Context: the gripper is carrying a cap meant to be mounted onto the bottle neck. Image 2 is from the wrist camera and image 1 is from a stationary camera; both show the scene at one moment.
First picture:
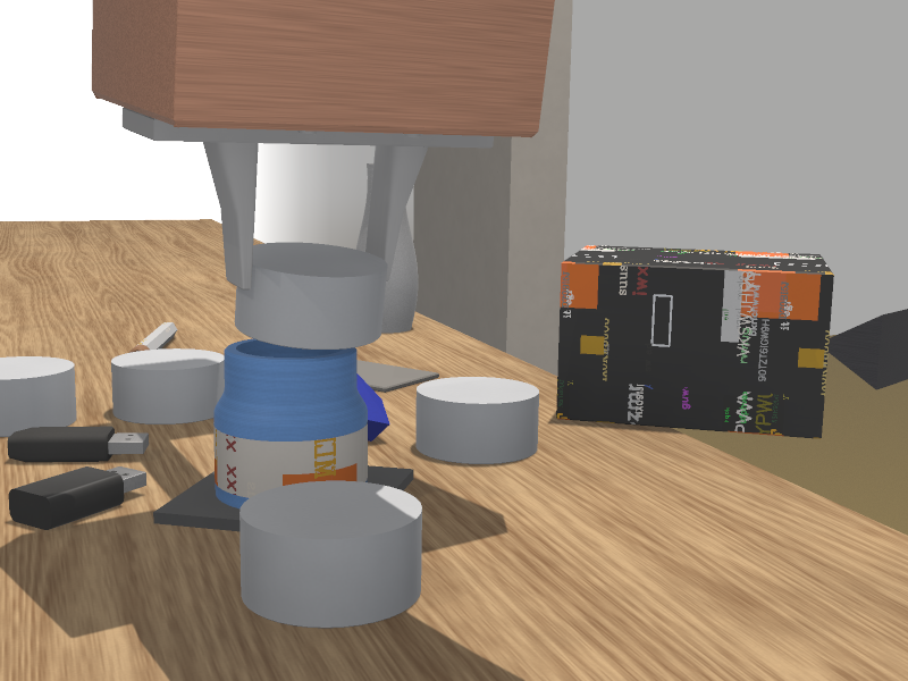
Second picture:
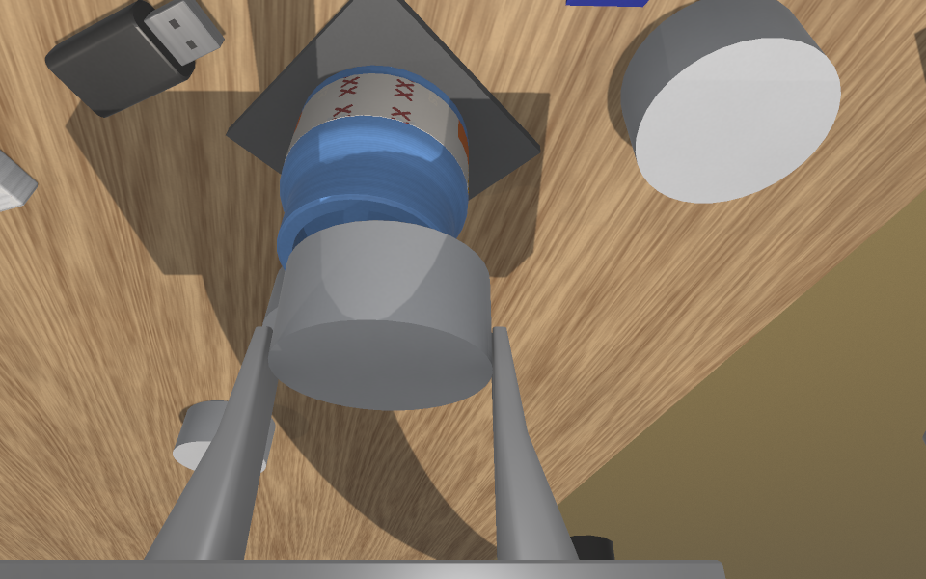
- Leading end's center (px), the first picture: (308, 327)
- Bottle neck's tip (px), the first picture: (290, 347)
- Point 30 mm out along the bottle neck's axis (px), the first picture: (289, 249)
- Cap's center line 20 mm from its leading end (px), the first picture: (313, 264)
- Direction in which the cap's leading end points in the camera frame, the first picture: [-0.11, 0.95, 0.28]
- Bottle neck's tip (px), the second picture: (365, 263)
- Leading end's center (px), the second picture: (389, 282)
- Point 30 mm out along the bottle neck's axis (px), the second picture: (347, 376)
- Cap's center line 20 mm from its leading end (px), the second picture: (383, 364)
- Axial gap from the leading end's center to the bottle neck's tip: 5.5 mm
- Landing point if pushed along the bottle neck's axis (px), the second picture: (392, 264)
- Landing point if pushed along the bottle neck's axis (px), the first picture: (308, 345)

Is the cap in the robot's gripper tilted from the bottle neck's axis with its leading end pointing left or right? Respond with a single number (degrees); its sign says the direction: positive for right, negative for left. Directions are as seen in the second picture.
-2

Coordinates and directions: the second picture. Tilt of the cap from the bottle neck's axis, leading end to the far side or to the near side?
Near side

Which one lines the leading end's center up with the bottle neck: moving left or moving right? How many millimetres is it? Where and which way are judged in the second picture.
Left, 6.0 mm

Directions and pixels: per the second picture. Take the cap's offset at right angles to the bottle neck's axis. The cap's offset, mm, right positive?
6.0 mm

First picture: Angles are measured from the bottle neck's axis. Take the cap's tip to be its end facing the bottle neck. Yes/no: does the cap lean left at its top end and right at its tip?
no

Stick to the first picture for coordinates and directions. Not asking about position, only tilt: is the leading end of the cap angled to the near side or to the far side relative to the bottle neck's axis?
Far side

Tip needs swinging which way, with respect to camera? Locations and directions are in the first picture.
Toward the camera.
